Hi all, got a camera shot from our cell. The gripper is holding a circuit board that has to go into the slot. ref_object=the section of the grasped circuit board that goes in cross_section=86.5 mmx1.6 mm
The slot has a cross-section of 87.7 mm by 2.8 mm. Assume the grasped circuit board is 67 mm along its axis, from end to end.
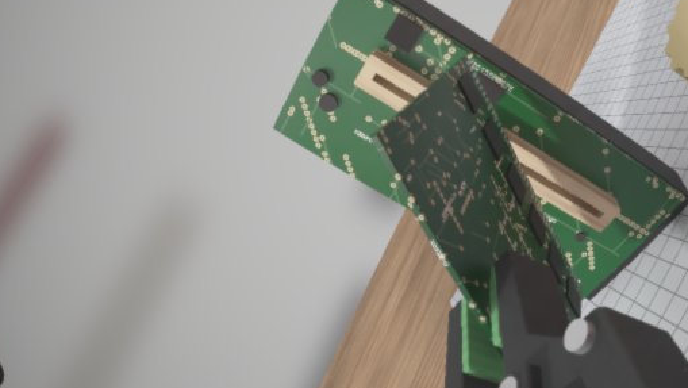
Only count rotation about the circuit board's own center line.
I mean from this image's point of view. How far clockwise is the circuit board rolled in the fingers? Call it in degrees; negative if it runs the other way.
29
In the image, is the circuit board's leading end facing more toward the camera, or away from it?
away
